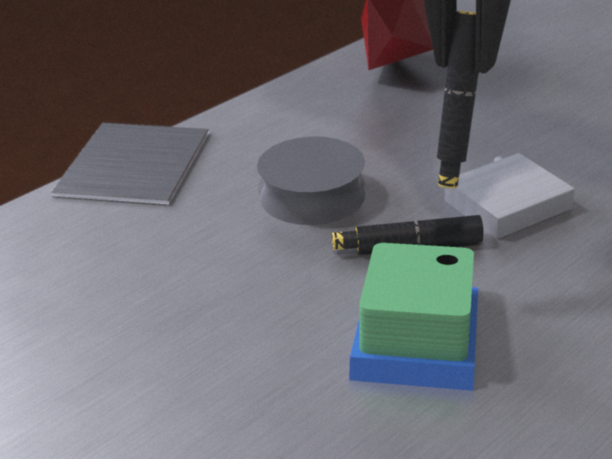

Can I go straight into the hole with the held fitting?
Not yet. Tilt the held fitting's back end 5° left and 10° toward the camera, pivoting on its tip. Move the held fitting 1.0 mm right and 0.8 mm toward the camera. Then guide it straight in.
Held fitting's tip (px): [447, 185]
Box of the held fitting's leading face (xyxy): [438, 183, 457, 188]
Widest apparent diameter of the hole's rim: 22 px
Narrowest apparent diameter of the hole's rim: 10 px
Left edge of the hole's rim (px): [436, 259]
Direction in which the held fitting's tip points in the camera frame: [-0.09, 0.95, 0.29]
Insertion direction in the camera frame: [0.02, 0.89, 0.45]
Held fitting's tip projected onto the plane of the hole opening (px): [444, 258]
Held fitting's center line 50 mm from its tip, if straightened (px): [454, 48]
